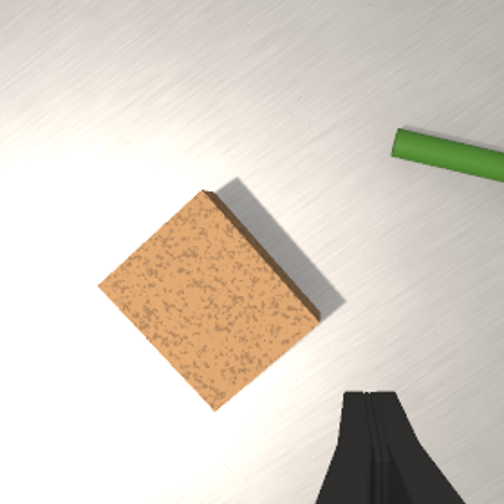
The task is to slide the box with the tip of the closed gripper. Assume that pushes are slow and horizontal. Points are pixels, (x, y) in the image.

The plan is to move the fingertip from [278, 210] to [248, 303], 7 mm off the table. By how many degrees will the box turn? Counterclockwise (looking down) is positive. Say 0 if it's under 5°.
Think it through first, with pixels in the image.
In the image, it goes mostly down.
The center of mass is at [214, 300]. Projected to the push's height, it's at [217, 297].
The push's line passes right of the center of mass.
Pushing down, right of the center of mass, turns it clockwise.
Answer: -22
